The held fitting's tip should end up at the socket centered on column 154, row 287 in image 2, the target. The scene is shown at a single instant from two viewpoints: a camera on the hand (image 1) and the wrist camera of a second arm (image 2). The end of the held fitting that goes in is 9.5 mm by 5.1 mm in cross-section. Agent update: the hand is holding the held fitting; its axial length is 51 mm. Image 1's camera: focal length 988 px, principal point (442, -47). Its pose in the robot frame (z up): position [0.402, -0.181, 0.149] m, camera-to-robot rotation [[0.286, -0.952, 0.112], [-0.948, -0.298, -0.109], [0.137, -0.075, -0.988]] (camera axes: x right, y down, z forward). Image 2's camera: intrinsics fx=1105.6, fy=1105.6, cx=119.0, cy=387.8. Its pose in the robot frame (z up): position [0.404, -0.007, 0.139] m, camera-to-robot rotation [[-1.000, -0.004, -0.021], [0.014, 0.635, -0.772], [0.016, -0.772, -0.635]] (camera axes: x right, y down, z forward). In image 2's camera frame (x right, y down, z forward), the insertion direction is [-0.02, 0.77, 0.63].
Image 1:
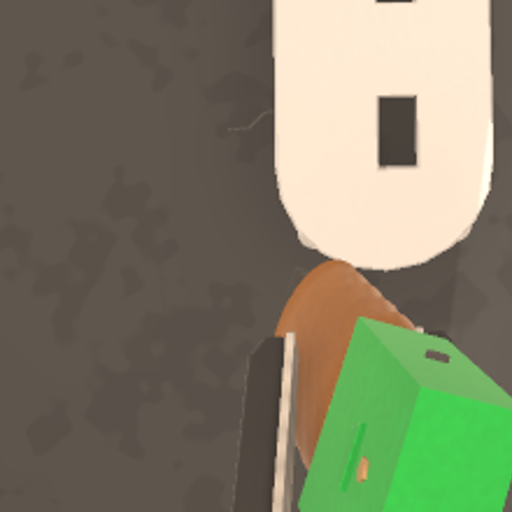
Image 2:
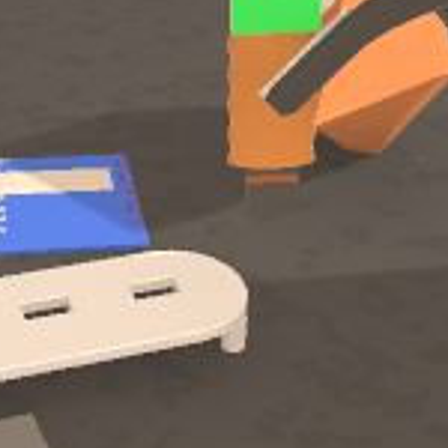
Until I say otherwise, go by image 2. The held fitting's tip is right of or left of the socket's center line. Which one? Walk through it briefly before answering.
Tip at (270, 209), socket at (154, 287)
Gap along the axis ≈ 23.0 mm
Pushed straight in, it lands at (258, 308)
Its miss has a component of 105.7 px right
Scale that way ≈ 4.88 px/mm
Offset = 105.7 / 4.88 = 21.7 mm
=> right
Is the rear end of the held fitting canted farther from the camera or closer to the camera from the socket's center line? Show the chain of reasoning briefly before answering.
If it were straight, the held fitting would be seen about 60° from end-on
It's seen about 69° from end-on
Its rear end leans 69 - 60 = 9° farther from the camera, so its tip points closer to the camera
=> farther
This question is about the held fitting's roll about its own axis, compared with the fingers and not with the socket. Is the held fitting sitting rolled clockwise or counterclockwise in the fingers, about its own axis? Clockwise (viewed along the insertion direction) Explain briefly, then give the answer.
Across its tip, its midline runs from (246, 210) to (294, 208)
Square in the fingers, that would run from (248, 213) to (291, 206)
So it's rolled about 20° clockwise
=> clockwise
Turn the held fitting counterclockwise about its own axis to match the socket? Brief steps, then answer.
Across its tip, its midline runs from (246, 210) to (294, 208)
Matched to the socket, that would run from (248, 213) to (291, 206)
So it's rolled about 20° clockwise
=> yes
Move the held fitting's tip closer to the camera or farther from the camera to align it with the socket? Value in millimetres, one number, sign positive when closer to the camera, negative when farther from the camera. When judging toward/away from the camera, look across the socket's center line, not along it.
-4.9
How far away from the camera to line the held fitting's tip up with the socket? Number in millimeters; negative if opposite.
4.9
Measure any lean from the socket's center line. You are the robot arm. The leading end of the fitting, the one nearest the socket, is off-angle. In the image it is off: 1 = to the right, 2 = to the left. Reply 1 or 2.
1
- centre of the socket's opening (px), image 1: (398, 132)
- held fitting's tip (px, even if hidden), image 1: (301, 312)
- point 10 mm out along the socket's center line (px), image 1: (405, 140)
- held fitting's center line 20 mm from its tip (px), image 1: (339, 368)
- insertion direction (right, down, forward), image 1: [-0.14, 0.07, 0.99]
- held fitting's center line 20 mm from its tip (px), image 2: (272, 104)
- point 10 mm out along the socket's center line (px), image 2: (156, 246)
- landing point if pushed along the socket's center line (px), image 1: (302, 265)
